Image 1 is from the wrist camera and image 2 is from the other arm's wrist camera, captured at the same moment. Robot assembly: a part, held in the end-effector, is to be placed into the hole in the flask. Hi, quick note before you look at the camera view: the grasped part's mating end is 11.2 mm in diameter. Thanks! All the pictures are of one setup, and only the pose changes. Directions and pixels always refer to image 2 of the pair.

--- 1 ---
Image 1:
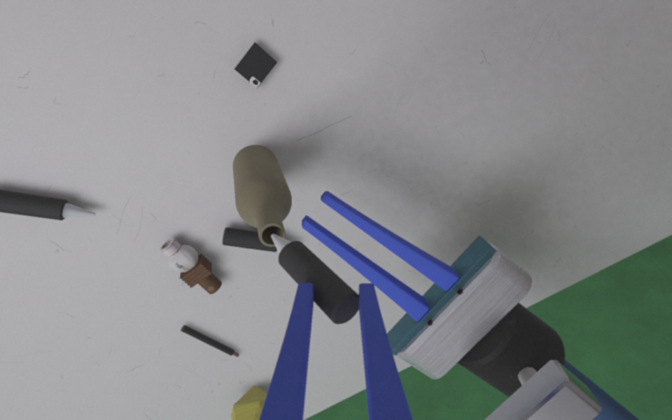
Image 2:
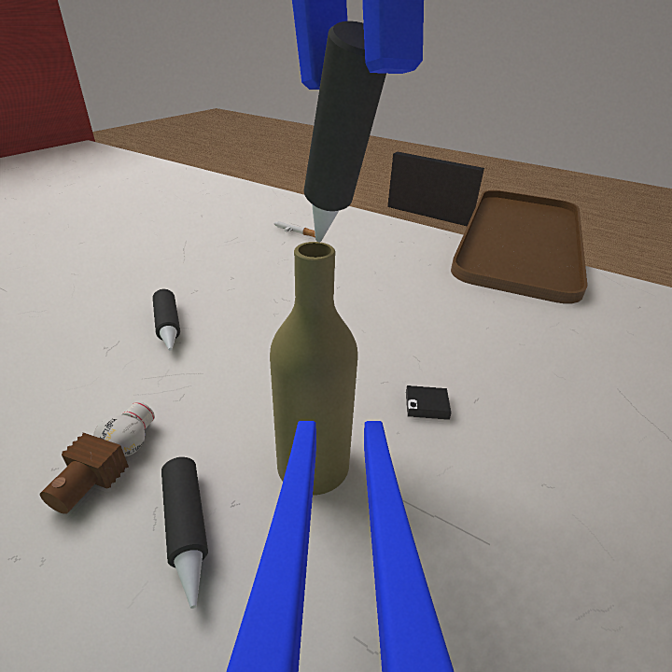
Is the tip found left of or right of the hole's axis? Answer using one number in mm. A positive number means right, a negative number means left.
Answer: +1.4
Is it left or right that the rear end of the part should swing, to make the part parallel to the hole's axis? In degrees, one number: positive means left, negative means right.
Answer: +8
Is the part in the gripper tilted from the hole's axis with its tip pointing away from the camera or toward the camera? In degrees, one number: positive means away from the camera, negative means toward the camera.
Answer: +20
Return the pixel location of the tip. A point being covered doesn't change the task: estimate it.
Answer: x=318, y=239
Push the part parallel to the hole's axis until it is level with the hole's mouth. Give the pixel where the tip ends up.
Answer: x=318, y=248
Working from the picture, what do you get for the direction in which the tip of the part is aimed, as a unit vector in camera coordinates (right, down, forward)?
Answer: [-0.19, 0.55, 0.81]

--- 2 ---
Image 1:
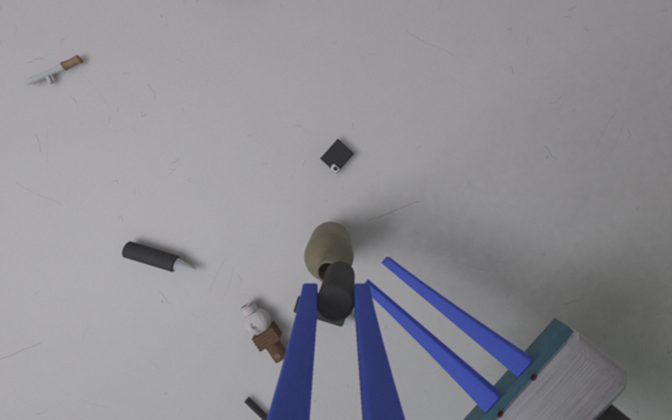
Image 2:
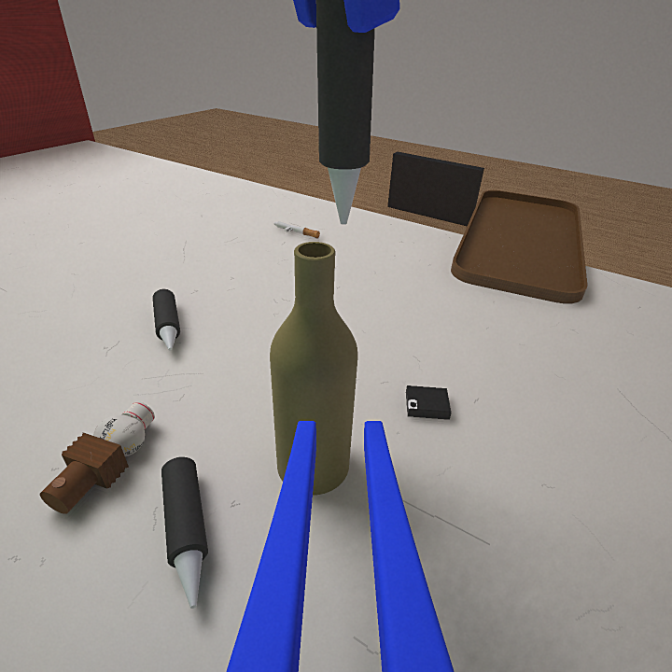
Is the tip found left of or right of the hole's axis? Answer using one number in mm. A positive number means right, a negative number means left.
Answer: +9.9
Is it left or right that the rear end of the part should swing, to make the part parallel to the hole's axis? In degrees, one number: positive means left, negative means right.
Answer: -2
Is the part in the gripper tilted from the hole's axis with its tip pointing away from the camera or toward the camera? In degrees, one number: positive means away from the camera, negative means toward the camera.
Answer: -3
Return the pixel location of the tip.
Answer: x=343, y=223
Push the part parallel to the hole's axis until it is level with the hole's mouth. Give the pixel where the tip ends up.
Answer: x=342, y=254
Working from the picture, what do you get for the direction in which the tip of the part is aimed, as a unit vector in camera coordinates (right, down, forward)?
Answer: [-0.01, 0.83, 0.55]

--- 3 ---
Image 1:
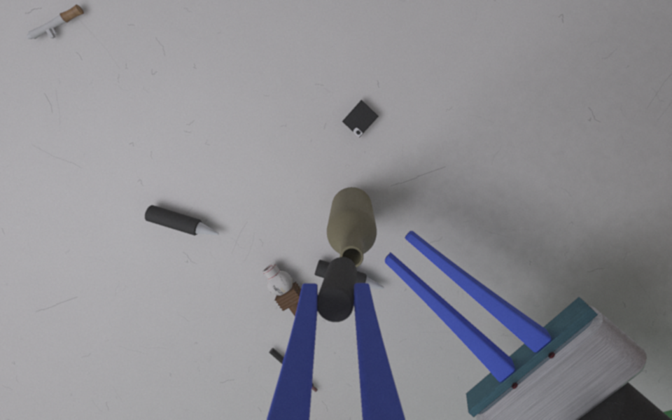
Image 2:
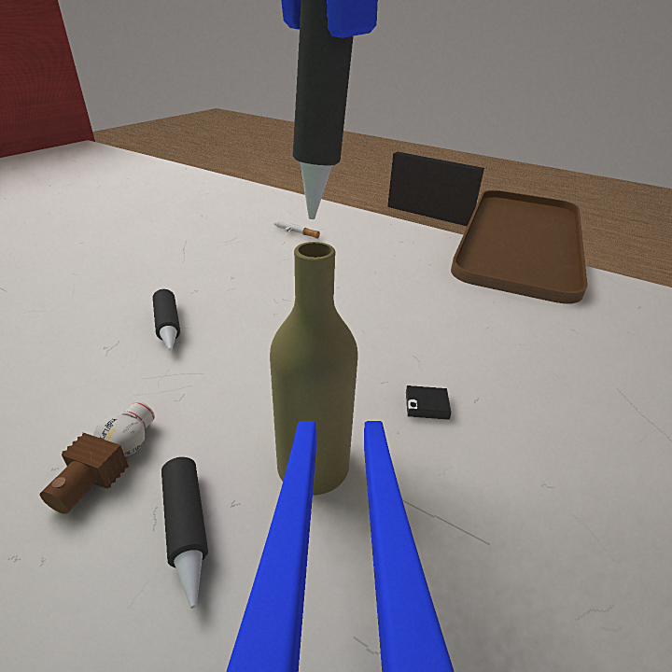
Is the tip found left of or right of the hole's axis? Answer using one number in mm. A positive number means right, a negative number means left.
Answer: -1.2
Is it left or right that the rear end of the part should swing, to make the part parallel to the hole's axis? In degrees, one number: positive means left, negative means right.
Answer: +4
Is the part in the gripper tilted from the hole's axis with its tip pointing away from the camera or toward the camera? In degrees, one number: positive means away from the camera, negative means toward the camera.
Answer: -6
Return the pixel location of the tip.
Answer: x=311, y=218
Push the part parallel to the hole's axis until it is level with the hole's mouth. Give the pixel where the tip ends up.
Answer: x=311, y=244
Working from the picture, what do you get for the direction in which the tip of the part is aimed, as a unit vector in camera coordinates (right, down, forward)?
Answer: [-0.11, 0.86, 0.49]

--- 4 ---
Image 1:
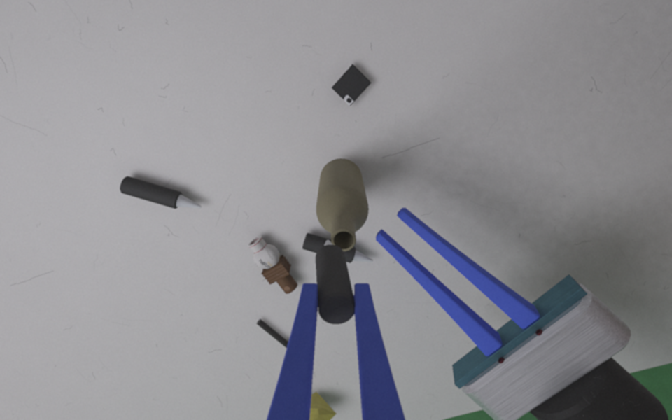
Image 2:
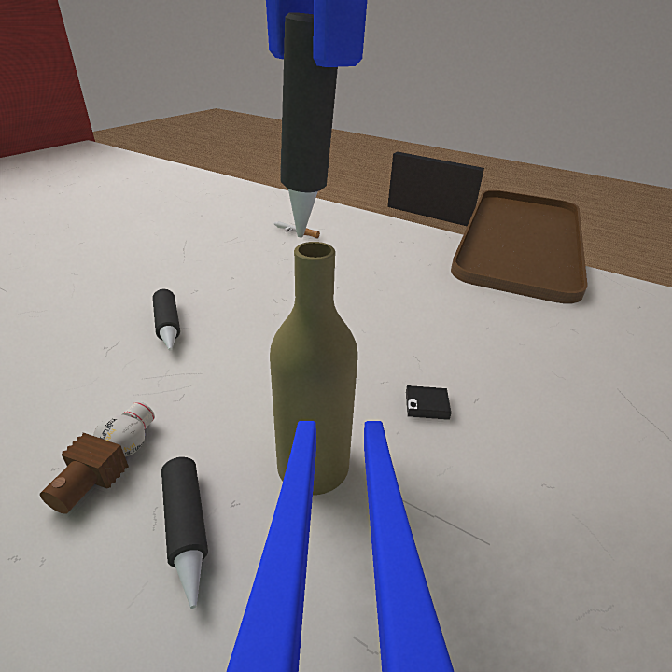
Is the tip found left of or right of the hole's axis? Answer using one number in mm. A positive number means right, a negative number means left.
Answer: -5.3
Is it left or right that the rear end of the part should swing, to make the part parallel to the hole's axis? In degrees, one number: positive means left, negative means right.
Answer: +4
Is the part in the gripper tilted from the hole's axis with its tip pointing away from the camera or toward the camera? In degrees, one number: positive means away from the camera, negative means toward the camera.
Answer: +3
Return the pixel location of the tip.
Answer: x=300, y=236
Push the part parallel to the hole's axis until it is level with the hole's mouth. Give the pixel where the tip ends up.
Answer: x=300, y=241
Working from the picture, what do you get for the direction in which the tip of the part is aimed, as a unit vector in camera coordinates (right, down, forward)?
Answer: [-0.11, 0.78, 0.62]

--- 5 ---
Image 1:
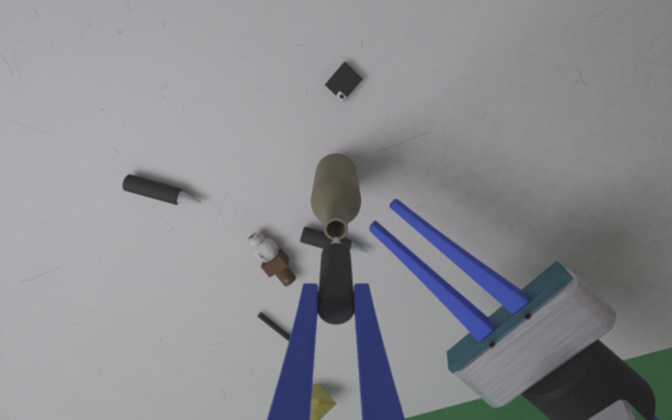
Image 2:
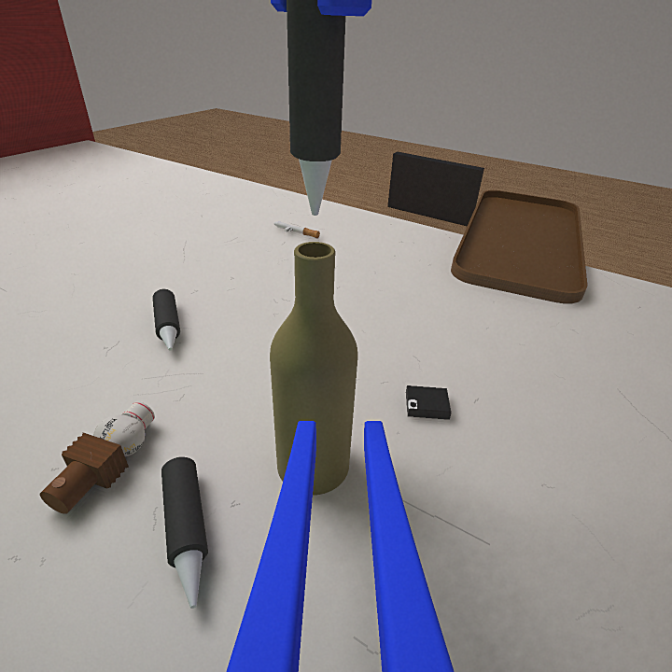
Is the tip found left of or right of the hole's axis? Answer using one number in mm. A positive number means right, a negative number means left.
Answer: 0.0
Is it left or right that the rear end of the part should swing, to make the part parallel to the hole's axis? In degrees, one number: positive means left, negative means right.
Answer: 0
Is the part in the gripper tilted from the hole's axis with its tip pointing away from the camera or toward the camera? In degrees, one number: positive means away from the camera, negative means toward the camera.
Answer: 0
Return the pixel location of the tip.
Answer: x=315, y=214
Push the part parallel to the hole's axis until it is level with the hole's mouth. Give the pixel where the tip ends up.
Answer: x=314, y=249
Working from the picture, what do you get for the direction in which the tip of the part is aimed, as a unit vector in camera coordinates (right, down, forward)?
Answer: [-0.04, 0.81, 0.59]
